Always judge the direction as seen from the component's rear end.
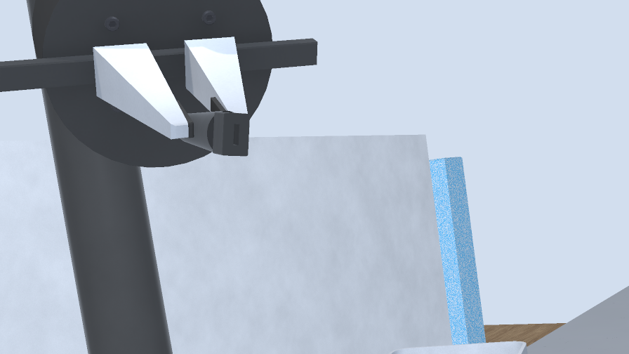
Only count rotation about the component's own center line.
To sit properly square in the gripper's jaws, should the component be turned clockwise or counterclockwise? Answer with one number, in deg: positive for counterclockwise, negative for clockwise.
-9
